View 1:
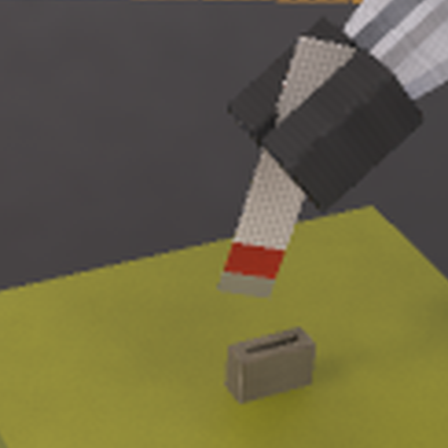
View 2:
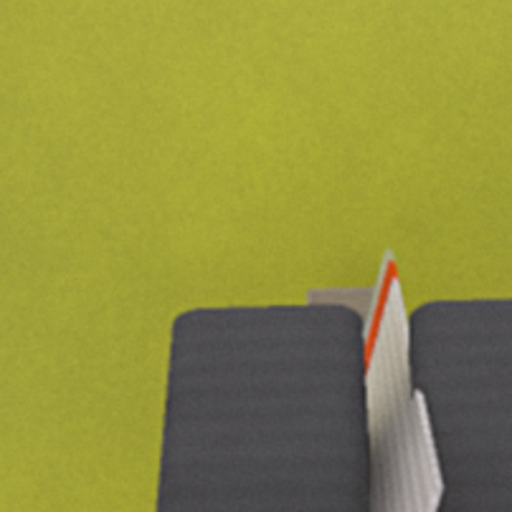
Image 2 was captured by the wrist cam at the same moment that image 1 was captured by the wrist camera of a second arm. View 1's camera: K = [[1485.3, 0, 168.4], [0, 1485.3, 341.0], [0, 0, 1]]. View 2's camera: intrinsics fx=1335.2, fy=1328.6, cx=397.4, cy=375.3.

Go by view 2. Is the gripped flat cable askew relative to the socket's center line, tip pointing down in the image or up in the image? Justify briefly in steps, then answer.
Tip at (373, 310)
30 mm back along its center line: (389, 441)
If it were straight, that would be at (368, 303)
The difference has a component of 138.9 px down in the image
At about 17.87 px/mm, that's 138.9 / 17.87 = 7.8 mm
Its tail end leans asin(7.8 / 30) = 15° that way, so its tip points up in the image
Answer: Up

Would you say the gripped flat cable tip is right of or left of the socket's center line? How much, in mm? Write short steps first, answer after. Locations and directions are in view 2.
Tip at (373, 310), socket at (346, 378)
Gap along the axis ≈ 11.3 mm
Pushed straight in, it lands at (374, 311)
Its miss has a component of 28.3 px right
Scale that way ≈ 11.62 px/mm
Offset = 28.3 / 11.62 = 2.4 mm
Answer: Right, 2.4 mm

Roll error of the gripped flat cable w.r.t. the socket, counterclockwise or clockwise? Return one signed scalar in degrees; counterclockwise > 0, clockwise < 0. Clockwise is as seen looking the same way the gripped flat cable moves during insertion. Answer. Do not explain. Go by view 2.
-16

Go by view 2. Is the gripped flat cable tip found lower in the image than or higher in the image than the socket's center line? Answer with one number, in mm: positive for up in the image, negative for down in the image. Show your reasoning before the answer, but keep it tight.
Tip at (373, 310), socket at (346, 378)
Gap along the axis ≈ 11.3 mm
Pushed straight in, it lands at (374, 311)
Its miss has a component of 66.7 px up in the image
Scale that way ≈ 11.56 px/mm
Offset = 66.7 / 11.56 = 5.8 mm
Answer: 5.8

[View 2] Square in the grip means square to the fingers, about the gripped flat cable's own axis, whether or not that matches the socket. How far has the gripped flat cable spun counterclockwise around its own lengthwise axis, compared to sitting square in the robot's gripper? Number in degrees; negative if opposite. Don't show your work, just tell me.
-16
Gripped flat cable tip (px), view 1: (243, 293)
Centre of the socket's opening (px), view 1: (272, 344)
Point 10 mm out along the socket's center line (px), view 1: (277, 300)
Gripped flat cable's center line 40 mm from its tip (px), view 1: (311, 90)
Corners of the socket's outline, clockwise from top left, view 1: (244, 348), (296, 335), (299, 339), (248, 353)
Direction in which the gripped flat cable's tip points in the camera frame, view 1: [-0.26, 0.84, 0.48]
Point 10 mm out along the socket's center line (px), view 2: (342, 383)
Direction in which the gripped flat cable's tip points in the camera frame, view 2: [-0.05, -0.30, 0.95]
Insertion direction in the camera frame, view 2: [-0.01, -0.04, 1.00]
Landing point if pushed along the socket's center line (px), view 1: (238, 343)

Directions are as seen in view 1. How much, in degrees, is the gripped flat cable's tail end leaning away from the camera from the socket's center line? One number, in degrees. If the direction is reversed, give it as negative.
10

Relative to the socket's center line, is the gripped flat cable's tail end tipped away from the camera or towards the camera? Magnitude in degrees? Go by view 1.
Away, 10°
